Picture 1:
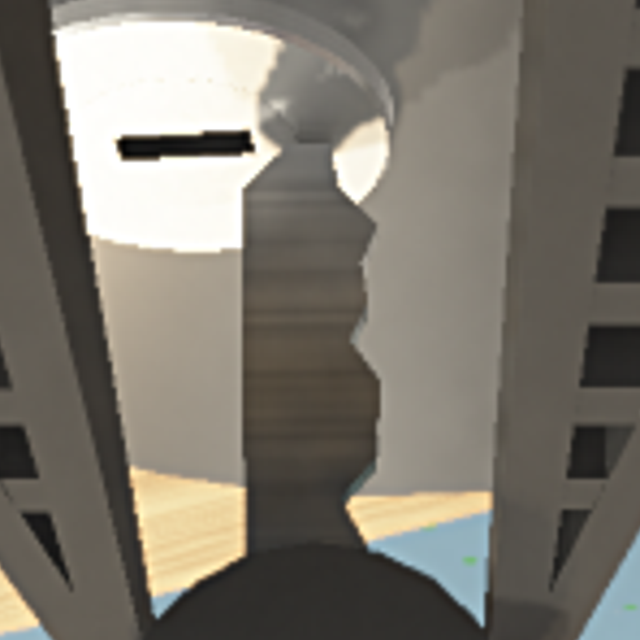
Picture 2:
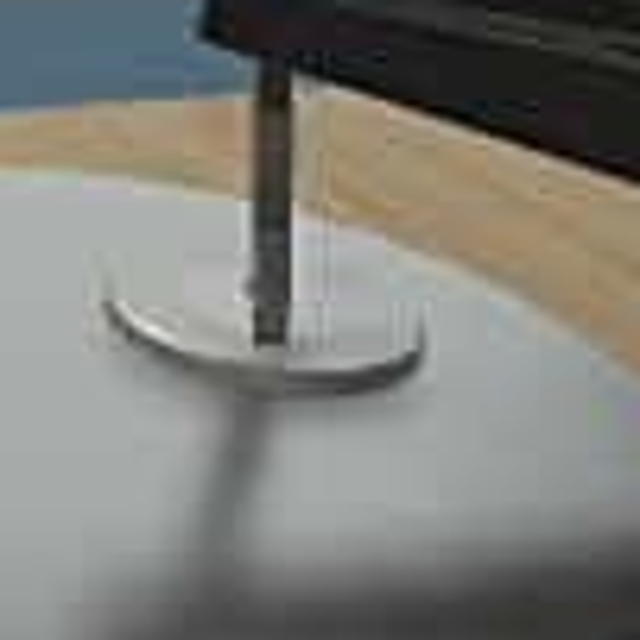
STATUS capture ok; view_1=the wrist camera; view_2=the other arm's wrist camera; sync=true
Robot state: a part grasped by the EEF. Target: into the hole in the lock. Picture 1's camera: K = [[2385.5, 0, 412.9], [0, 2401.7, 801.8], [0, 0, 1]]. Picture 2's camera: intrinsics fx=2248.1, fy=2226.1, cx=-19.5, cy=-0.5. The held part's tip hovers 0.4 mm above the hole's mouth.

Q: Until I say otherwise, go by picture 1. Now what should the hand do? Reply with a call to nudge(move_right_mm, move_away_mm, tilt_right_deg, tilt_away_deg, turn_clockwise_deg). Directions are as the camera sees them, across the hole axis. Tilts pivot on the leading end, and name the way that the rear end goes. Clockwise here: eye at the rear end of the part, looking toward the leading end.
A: nudge(-8.1, 0.2, -1, -8, -5)
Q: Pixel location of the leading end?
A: [309, 152]
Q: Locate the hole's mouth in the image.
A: [184, 145]
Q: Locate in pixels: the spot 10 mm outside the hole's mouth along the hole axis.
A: [182, 283]
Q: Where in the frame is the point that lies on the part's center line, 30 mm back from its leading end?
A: [315, 603]
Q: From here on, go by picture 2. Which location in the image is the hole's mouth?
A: [267, 301]
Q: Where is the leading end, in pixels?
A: [270, 336]
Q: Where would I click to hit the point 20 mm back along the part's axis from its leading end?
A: [271, 107]
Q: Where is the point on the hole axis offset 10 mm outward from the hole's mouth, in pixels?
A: [284, 193]
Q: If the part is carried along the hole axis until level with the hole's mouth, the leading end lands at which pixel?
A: [269, 340]
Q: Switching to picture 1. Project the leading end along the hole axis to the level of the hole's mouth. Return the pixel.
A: [309, 147]
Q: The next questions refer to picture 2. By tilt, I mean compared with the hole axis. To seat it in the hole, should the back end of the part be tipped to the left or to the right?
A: right
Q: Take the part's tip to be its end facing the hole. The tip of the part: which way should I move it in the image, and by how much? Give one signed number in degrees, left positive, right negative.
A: 8°
